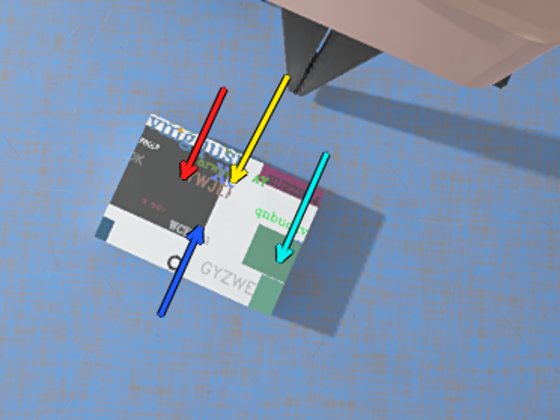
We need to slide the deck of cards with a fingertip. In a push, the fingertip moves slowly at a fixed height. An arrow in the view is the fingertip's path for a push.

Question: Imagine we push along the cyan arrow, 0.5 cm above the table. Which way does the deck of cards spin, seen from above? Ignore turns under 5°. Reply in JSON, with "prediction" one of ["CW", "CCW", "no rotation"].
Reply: {"prediction": "CW"}
